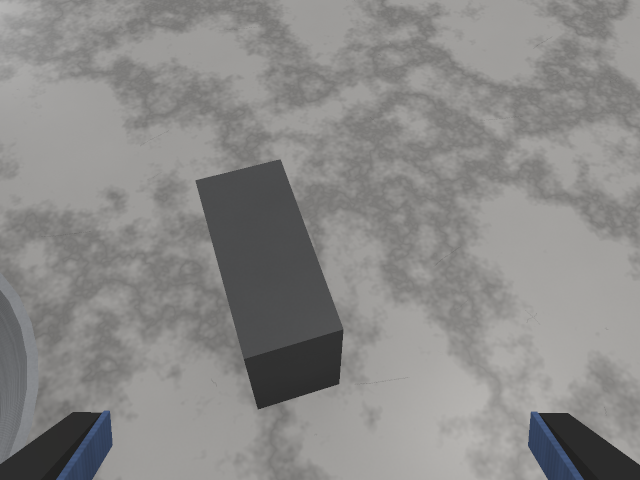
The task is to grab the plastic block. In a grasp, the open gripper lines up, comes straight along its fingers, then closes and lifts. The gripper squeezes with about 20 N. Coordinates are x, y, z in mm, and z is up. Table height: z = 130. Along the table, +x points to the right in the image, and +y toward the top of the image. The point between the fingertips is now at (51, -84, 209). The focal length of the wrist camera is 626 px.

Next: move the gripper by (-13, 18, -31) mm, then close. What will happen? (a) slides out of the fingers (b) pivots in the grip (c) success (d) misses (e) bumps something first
d

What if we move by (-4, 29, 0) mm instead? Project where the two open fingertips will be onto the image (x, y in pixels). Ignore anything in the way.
(117, 318) and (496, 319)

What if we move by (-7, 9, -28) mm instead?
(120, 422) and (473, 423)

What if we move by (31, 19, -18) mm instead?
(248, 380) and (606, 380)
